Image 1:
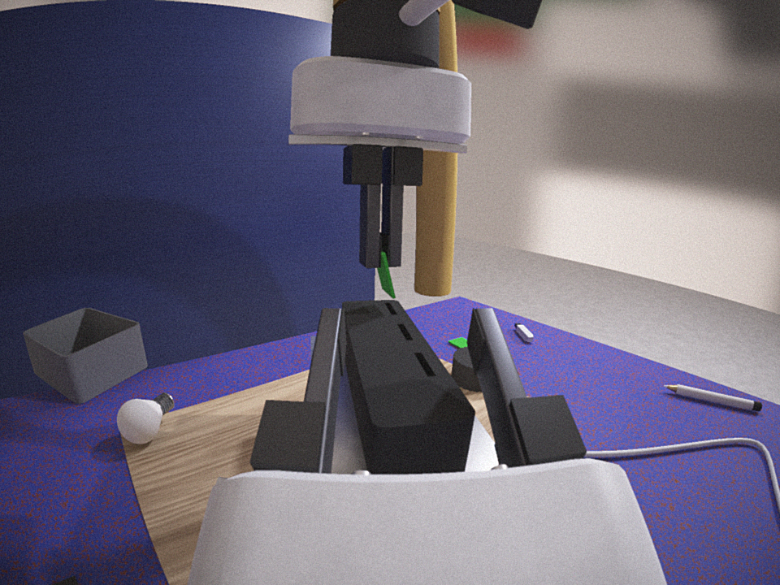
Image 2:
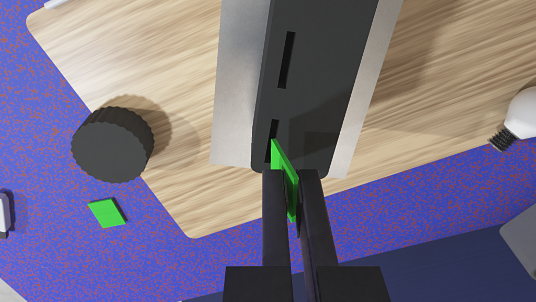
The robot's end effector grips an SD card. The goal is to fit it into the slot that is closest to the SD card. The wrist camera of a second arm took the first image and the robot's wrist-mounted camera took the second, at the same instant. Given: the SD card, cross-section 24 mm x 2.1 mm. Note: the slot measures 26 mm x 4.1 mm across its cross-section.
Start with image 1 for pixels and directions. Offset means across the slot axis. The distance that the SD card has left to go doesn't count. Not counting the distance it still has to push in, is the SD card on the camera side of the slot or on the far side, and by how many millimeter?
On the far side, 4 mm.
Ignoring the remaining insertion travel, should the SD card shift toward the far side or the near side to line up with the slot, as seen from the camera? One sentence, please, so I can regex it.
It should shift toward the near side.
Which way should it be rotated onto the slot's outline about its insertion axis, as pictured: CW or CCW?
CW
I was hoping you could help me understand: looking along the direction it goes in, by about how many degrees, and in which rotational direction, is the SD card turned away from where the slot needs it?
8° counterclockwise
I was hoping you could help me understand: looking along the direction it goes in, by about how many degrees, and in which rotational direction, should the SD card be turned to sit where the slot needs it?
8° clockwise
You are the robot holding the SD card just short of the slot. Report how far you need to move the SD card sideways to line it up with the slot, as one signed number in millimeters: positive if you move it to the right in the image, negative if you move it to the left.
+2 mm
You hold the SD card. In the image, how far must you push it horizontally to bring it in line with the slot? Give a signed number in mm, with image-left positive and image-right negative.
-2 mm
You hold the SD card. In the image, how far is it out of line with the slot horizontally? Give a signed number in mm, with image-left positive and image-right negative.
+2 mm
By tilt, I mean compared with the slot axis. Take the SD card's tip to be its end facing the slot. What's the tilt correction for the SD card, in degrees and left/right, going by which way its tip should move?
14° left
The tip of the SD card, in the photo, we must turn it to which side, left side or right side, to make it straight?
left
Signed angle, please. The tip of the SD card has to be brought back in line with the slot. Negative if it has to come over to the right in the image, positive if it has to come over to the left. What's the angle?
14°
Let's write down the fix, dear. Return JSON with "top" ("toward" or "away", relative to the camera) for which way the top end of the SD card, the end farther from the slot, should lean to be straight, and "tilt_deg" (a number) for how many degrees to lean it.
{"top": "away", "tilt_deg": 6}
